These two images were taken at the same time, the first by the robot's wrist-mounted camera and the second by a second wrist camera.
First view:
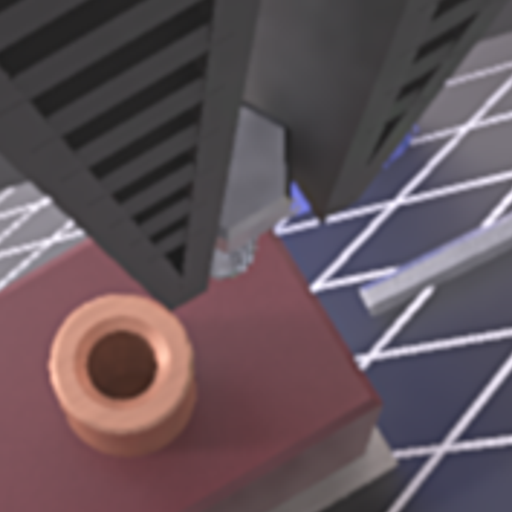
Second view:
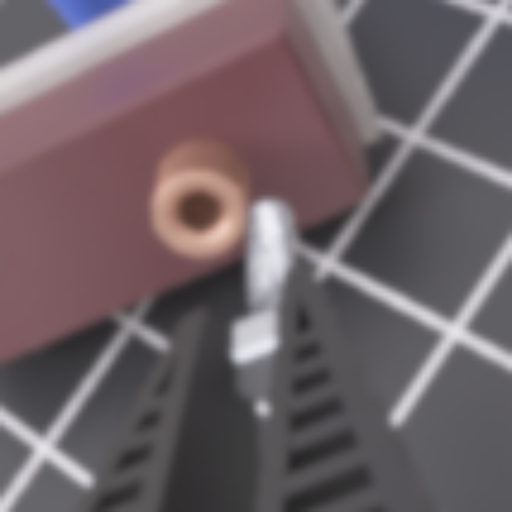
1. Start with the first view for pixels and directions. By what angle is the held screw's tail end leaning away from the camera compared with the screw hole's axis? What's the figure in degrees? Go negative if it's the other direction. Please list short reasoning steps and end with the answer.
If it were straight, the held screw would be seen about 18° from end-on
It's seen about 10° from end-on
Its tail end leans 18 - 10 = 8° closer to the camera, so its tip points farther from the camera
So: -8

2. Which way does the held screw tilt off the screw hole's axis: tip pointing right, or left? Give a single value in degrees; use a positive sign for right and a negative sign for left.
0

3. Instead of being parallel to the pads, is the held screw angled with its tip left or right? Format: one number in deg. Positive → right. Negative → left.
+4

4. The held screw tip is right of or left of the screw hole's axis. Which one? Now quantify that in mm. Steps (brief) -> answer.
Tip at (222, 246), screw hole at (121, 362)
Gap along the axis ≈ 13.4 mm
Pushed straight in, it lands at (223, 290)
Its miss has a component of 109.5 px right
Scale that way ≈ 10.43 px/mm
Offset = 109.5 / 10.43 = 10.5 mm
So: Right, 10.5 mm

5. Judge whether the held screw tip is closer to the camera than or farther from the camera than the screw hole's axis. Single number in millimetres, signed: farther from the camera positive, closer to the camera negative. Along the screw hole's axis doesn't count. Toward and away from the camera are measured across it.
+5.8

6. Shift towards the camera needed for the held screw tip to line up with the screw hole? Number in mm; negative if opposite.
+5.8
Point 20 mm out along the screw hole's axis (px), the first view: (107, 304)
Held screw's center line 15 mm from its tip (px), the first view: (224, 212)
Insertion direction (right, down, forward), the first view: [0.04, 0.11, 0.99]
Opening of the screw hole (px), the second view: (200, 216)
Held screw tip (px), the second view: (270, 219)
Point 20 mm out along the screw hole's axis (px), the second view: (193, 285)
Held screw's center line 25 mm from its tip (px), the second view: (272, 339)
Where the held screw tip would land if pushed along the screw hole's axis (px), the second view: (270, 176)
